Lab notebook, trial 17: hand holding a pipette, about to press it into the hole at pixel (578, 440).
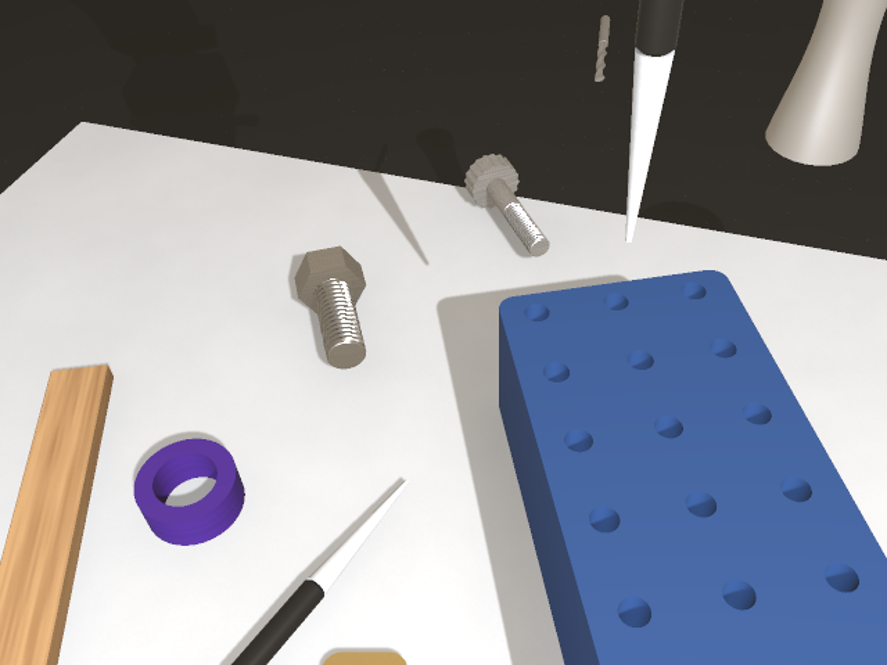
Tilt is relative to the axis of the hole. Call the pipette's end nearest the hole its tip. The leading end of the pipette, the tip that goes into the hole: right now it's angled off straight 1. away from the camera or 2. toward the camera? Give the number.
2
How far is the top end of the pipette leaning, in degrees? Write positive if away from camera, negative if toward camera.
+2°
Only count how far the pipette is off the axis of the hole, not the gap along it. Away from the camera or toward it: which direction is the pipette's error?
Away from the camera.
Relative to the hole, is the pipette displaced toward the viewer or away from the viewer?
Away from the viewer
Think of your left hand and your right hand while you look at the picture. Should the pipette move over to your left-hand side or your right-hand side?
It should move over to the left-hand side.
